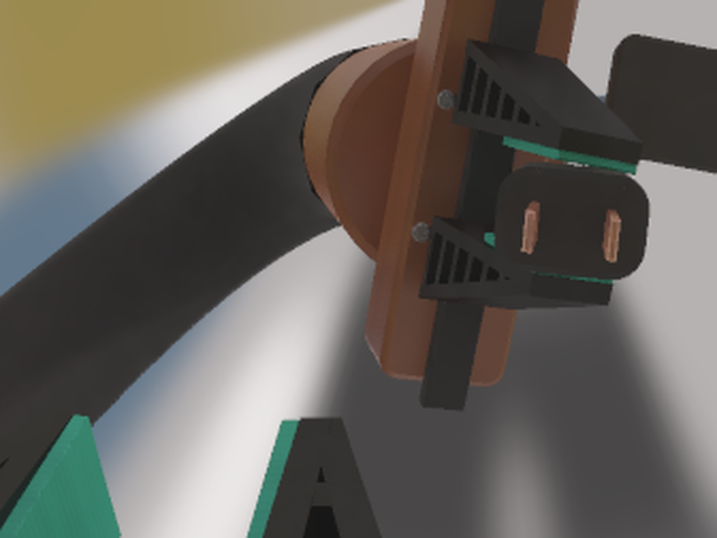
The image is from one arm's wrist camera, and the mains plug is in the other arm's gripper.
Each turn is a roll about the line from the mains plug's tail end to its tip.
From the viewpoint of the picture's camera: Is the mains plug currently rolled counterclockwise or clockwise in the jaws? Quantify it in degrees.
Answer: 6° counterclockwise
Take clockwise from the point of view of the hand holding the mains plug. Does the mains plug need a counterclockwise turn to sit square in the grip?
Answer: yes
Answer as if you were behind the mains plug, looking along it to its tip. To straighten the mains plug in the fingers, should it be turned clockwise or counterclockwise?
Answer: counterclockwise
